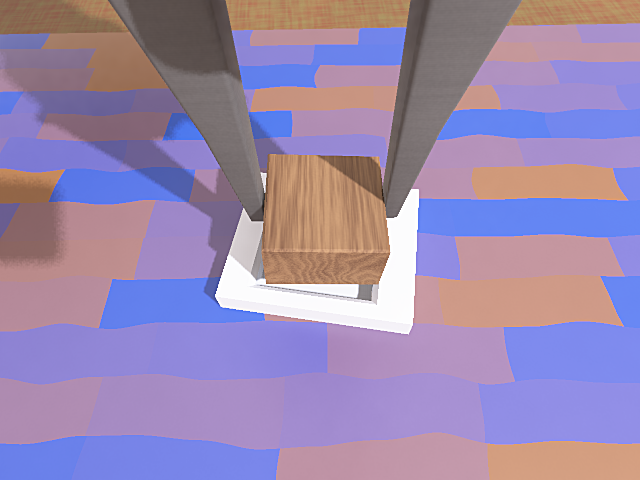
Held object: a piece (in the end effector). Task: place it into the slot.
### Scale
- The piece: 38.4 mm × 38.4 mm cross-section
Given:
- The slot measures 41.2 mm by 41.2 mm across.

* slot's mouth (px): [321, 240]
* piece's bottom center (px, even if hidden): [321, 237]
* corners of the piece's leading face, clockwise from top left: [272, 196], [367, 198], [375, 283], [268, 282]
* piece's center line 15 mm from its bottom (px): [323, 214]
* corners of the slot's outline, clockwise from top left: [278, 190], [381, 202], [371, 298], [253, 282]
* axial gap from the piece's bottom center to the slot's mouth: 1.8 mm
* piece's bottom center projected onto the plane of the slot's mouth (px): [321, 240]

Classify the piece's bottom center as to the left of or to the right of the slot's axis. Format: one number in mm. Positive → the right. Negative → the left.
0.0

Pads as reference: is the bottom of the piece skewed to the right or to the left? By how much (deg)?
4.2° left

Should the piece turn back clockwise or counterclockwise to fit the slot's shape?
clockwise

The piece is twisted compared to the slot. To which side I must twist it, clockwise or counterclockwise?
Clockwise

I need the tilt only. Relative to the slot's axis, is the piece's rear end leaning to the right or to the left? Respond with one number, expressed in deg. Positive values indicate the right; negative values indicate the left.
+4.2

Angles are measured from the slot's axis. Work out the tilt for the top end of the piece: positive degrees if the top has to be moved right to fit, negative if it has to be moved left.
-4.2°

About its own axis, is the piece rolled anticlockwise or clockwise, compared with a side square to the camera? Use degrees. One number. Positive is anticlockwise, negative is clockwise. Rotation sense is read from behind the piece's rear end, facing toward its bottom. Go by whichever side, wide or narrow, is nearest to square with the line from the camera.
+5.9
